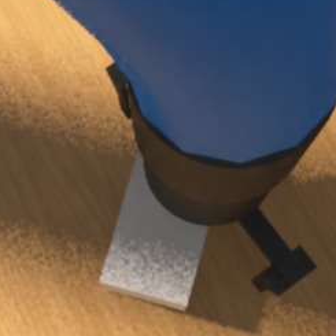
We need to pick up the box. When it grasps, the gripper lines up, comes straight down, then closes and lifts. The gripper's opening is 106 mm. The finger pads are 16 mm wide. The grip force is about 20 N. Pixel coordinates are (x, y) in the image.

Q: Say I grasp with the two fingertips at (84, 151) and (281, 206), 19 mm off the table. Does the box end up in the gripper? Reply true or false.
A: true
